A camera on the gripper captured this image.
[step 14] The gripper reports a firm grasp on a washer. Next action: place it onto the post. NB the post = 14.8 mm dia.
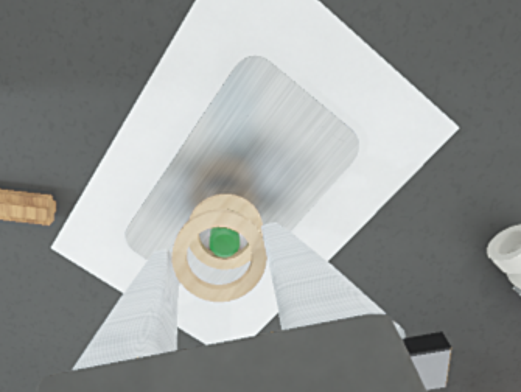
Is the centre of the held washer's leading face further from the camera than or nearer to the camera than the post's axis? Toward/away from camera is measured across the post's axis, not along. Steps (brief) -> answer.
Leading end at [219, 254], post at [224, 244]
Gap along the axis ≈ 23.9 mm
Pushed straight on, it lands at [220, 233]
Its miss has a component of 11.5 px nearer to the camera
Scale that way ≈ 2.0 px/mm
Offset = 11.5 / 2.0 = 5.8 mm
So: Nearer

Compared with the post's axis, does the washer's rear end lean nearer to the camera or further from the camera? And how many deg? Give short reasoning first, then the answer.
Leading end at [219, 254]
10 mm back along its center line: [219, 262]
If it were straight, that would be at [218, 265]
The difference has a component of 2.6 px nearer to the camera
At about 2.31 px/mm, that's 2.6 / 2.31 = 1.1 mm
Its rear end leans asin(1.1 / 10) = 6° that way, so its leading end points further from the camera
So: Nearer, 6 degrees
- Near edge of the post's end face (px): [224, 234]
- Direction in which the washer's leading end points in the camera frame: [0.05, -0.37, 0.93]
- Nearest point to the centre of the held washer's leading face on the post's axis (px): [224, 267]
